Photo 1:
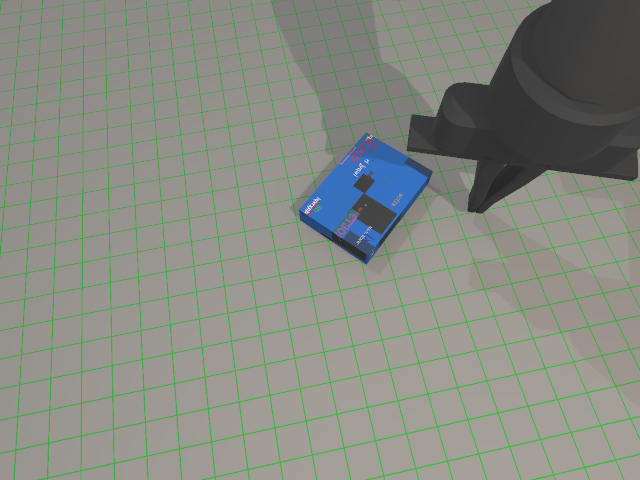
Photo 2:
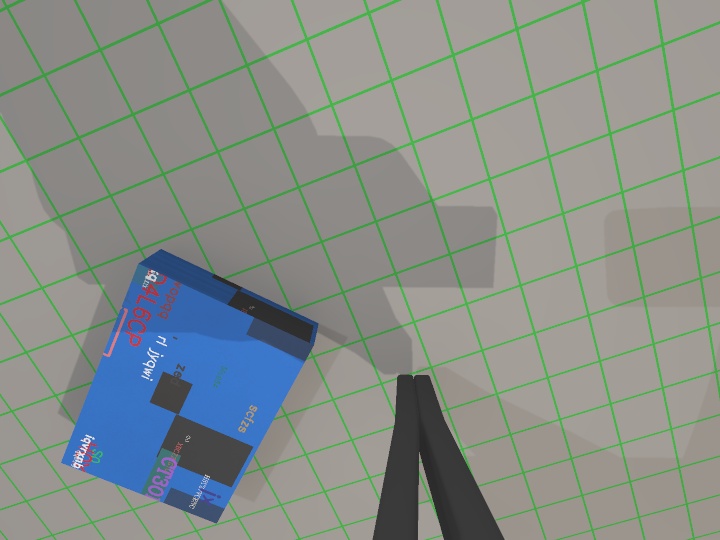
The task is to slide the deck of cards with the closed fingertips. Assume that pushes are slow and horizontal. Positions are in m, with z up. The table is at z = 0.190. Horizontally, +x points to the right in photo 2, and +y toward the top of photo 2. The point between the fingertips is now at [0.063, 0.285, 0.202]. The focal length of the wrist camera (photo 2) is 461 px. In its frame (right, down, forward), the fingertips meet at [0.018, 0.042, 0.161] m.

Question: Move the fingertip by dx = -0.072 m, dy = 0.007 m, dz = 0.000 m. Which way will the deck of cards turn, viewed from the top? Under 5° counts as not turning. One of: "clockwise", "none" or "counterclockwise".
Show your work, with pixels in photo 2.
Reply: The push goes from [412, 390] to [205, 372].
In photo 2, it goes mostly left.
The center of mass is at [190, 392]. Projected to the push's height, it's at [186, 398].
The push's line passes above the center of mass.
Pushing left, above the center of mass, turns it counterclockwise.
Answer: counterclockwise

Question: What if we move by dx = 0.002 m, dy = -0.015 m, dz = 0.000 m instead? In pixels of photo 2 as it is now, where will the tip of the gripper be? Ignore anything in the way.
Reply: [415, 427]

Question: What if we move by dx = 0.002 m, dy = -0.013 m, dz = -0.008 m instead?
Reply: [414, 410]
